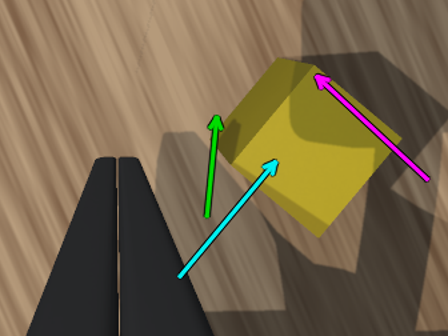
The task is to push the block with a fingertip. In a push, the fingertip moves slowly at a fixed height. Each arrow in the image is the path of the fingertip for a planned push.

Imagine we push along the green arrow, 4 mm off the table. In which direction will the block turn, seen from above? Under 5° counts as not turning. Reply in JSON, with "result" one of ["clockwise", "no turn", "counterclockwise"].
{"result": "clockwise"}

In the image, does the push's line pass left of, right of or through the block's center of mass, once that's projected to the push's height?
Left of it

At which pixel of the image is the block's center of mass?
(296, 138)

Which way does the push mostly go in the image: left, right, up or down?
up
